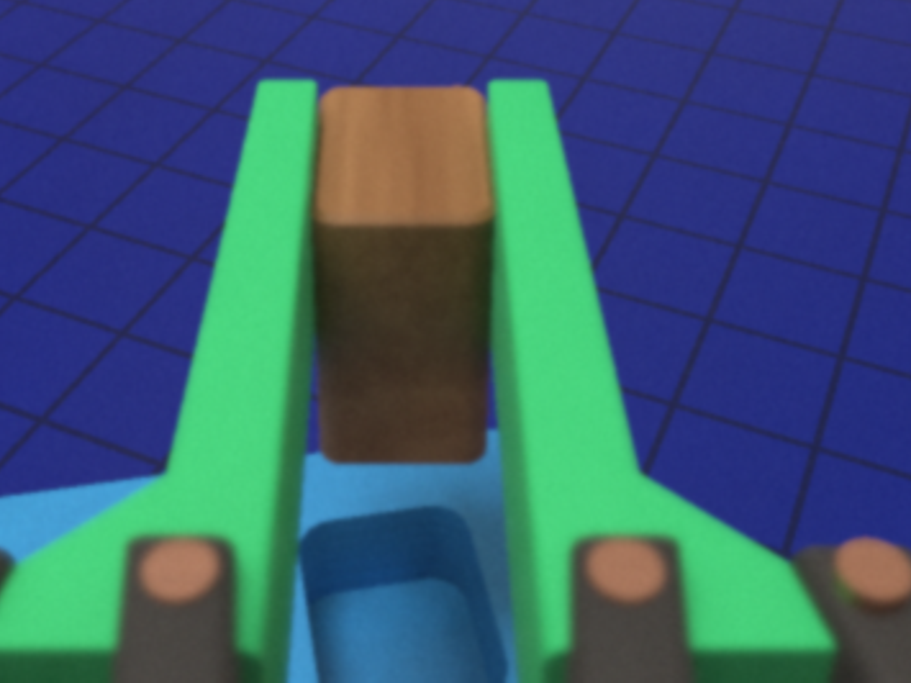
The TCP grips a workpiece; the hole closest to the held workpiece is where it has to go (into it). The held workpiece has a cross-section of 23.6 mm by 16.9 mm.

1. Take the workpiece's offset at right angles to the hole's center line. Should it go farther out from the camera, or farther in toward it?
Farther in toward the camera, 3.1 mm.
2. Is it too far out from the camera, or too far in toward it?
Too far out from the camera, 3.1 mm.
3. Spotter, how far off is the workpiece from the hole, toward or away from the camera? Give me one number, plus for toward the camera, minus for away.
-3.1 mm
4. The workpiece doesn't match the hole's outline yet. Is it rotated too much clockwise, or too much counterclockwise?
It's rotated too much clockwise.
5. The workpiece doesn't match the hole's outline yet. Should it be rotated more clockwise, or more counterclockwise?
It should be rotated more counterclockwise.
